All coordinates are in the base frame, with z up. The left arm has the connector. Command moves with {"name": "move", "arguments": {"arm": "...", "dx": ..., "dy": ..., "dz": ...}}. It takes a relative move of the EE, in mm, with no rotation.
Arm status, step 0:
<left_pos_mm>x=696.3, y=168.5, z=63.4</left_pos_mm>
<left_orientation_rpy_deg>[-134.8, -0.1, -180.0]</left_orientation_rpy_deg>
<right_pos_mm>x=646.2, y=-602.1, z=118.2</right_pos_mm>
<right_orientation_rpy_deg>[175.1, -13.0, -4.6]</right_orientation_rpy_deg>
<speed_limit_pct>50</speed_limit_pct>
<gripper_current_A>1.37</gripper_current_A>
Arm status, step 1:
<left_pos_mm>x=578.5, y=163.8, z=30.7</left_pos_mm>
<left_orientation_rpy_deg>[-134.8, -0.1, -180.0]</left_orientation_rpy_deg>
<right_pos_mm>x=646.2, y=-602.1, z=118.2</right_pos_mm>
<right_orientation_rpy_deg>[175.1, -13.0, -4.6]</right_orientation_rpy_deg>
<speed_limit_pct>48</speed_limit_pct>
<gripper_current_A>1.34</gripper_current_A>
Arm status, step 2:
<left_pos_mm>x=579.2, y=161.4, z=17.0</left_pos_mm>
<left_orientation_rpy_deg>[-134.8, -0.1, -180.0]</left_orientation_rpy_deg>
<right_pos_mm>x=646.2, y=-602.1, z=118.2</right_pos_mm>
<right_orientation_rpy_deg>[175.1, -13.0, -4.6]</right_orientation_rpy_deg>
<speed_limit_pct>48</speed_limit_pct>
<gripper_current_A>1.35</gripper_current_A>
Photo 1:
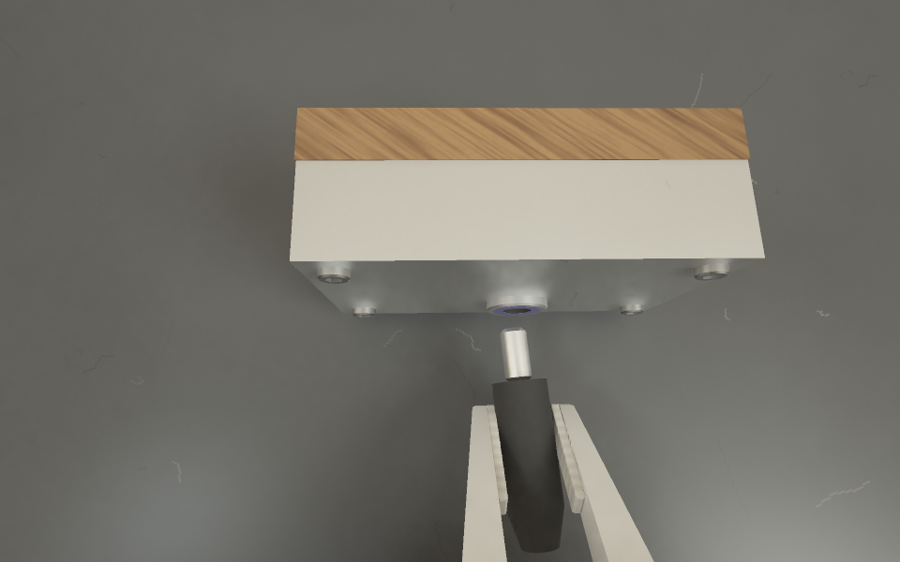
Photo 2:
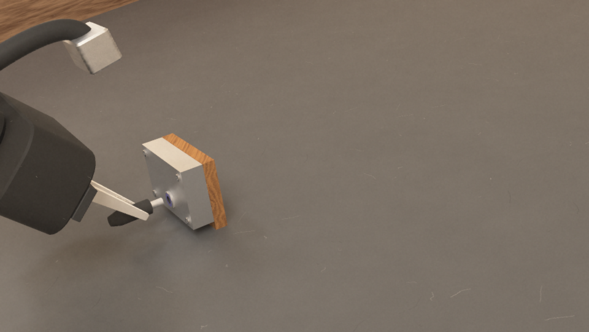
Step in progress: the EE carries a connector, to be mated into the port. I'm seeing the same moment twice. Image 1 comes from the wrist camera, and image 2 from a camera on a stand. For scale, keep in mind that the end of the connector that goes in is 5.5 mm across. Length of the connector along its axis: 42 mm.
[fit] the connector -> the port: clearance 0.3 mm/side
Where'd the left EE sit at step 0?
x=696.3, y=168.5, z=63.4
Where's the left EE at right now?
x=579.2, y=161.4, z=17.0
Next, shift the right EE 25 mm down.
{"name": "move", "arguments": {"arm": "right", "dx": 0.0, "dy": 0.0, "dz": -25.0}}
